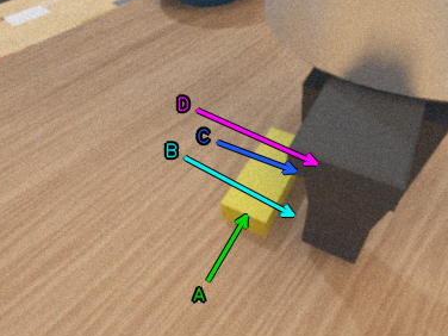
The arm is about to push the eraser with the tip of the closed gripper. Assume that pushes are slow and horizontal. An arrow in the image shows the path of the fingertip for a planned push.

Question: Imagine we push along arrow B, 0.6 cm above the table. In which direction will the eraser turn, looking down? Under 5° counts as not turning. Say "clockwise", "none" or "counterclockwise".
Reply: counterclockwise

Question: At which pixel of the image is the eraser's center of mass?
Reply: (268, 177)

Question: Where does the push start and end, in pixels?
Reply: From (185, 158) to (292, 214)
